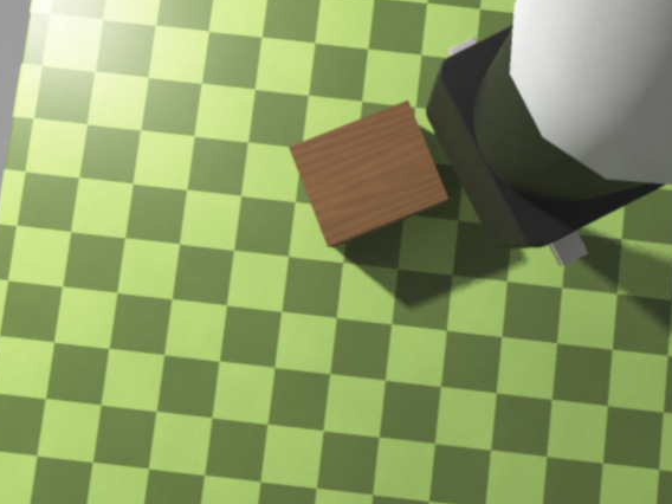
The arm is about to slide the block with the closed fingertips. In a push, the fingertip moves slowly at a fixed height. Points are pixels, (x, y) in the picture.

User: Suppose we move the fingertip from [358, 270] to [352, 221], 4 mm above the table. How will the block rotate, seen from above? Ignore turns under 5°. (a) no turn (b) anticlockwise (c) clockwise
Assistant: c
